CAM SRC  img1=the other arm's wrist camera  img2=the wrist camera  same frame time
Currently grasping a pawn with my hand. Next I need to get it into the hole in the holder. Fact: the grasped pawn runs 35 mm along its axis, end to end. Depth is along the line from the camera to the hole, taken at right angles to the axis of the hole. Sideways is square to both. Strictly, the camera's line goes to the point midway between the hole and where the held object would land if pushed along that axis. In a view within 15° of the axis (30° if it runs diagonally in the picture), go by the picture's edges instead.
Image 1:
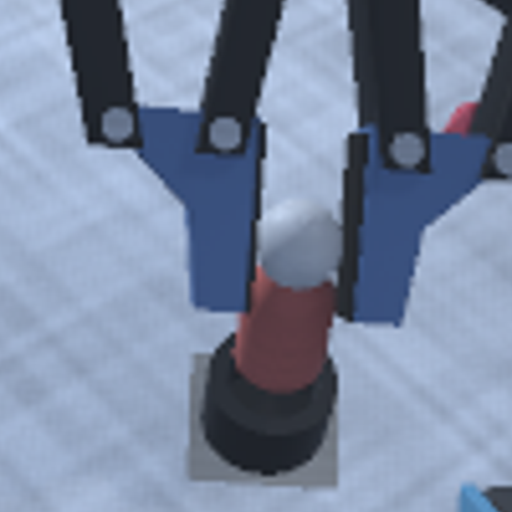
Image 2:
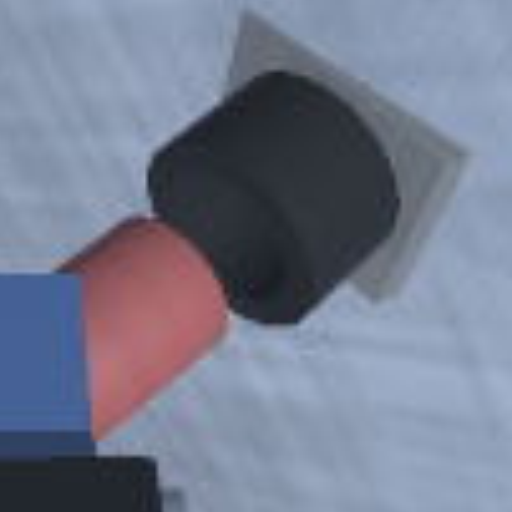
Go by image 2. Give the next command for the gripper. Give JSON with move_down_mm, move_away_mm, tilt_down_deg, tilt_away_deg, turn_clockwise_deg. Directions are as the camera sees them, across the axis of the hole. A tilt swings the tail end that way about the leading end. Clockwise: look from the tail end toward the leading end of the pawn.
{"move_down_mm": 0.2, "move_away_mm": -0.1, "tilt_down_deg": 0, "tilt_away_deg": 1, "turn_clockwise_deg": 0}
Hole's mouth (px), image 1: (273, 378)
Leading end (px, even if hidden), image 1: (278, 355)
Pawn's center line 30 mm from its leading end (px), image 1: (299, 239)
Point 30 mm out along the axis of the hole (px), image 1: (298, 267)
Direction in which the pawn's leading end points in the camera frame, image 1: [0.01, 0.57, 0.82]
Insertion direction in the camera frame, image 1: [-0.02, 0.57, 0.82]
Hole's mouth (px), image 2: (227, 237)
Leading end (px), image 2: (174, 278)
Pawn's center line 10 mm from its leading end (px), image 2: (94, 341)
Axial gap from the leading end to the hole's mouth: 6.9 mm
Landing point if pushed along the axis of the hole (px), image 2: (225, 236)
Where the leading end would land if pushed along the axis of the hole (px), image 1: (273, 379)
